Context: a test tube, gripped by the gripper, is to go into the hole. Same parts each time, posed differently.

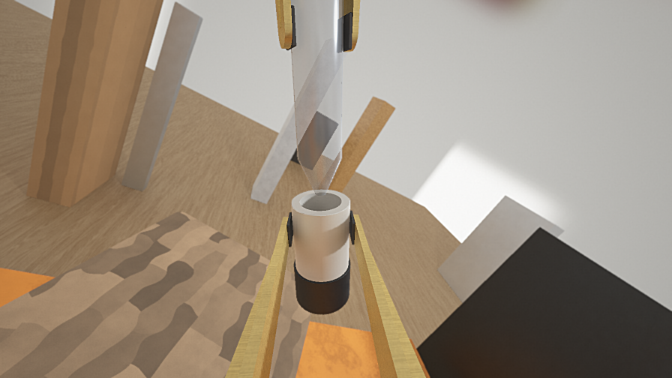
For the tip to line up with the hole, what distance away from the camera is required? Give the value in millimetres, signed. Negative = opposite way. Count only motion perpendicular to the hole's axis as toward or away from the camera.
0
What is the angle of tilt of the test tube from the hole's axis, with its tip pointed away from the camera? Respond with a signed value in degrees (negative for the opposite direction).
0.0
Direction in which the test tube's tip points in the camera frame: [0.00, 0.92, 0.40]

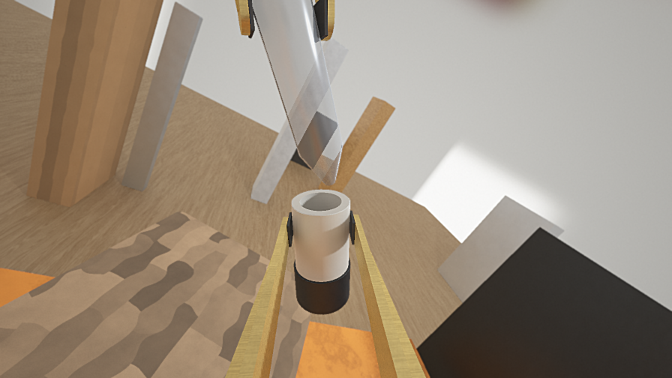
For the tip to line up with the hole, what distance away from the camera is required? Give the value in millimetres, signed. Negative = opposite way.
-2
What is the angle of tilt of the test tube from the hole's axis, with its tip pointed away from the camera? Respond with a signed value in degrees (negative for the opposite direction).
+8.8
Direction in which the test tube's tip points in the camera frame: [0.21, 0.82, 0.53]

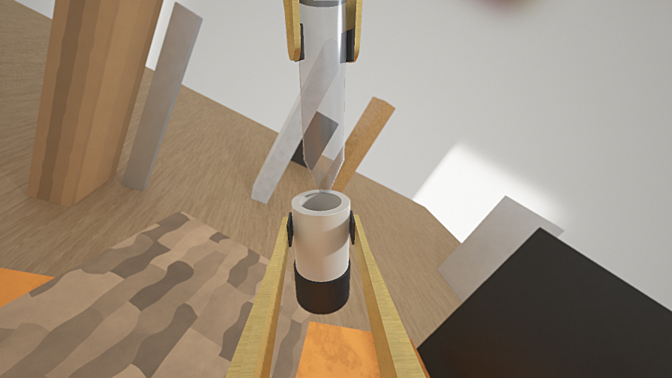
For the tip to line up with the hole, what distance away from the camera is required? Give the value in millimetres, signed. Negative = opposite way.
-12
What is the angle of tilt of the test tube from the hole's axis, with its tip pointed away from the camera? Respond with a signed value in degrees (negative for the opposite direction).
0.0
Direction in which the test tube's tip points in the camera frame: [0.00, 0.92, 0.40]
